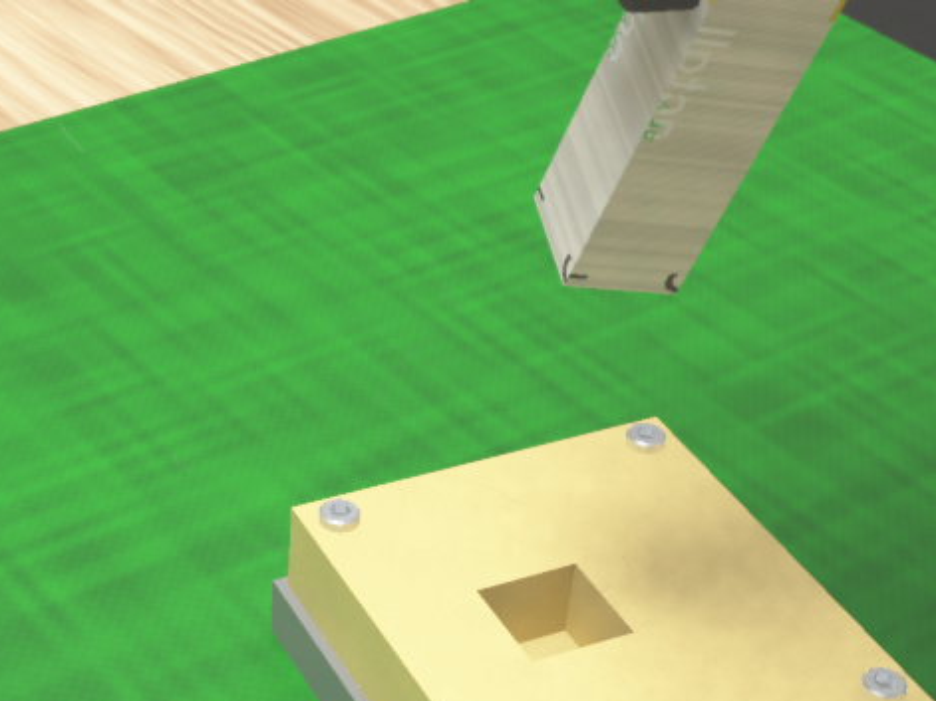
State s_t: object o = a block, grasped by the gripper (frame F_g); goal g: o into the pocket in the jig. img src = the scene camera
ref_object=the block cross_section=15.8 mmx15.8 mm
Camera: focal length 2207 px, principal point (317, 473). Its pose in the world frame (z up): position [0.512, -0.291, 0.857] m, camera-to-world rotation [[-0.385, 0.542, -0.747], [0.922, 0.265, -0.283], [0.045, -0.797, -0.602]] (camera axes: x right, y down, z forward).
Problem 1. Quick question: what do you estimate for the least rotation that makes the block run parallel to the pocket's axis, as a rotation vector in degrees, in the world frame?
[17, -6, 0]
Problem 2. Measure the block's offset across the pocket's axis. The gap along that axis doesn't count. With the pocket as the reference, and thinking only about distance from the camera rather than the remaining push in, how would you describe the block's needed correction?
Further from the camera
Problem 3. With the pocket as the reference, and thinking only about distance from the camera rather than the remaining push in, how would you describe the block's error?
Closer to the camera than the target
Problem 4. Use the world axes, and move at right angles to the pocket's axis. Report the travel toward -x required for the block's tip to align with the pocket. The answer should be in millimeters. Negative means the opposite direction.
1
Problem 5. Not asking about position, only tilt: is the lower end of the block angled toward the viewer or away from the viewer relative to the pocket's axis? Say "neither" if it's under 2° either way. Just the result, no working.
away
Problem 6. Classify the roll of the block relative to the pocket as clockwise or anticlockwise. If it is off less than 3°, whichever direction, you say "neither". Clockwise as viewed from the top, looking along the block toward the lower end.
clockwise
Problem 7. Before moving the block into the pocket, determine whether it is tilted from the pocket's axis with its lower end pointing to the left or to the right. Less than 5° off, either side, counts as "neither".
left
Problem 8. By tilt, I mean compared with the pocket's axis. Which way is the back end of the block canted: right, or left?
It's canted right.
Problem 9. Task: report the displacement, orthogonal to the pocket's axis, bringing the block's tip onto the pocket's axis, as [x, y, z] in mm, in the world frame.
[-0.9, 0.2, 0.0]
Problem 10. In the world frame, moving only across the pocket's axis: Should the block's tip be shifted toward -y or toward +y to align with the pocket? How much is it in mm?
0 mm
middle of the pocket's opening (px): (554, 611)
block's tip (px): (604, 245)
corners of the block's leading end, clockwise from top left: (533, 197), (642, 207), (675, 294), (563, 286)
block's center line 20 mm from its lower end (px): (665, 130)
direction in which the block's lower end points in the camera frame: [-0.28, 0.63, 0.73]
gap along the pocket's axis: 63 mm
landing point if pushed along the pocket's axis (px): (551, 614)
